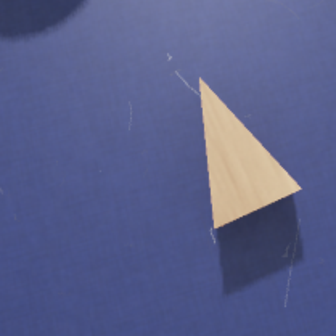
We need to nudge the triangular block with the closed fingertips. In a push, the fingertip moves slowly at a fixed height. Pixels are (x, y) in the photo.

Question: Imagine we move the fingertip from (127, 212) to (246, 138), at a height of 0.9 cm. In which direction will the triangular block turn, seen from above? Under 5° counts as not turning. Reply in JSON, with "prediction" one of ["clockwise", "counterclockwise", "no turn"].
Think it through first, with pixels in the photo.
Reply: In the photo, it goes mostly right.
The center of mass is at (237, 166).
The push's line passes above the center of mass.
Pushing right, above the center of mass, turns it clockwise.
Answer: {"prediction": "clockwise"}
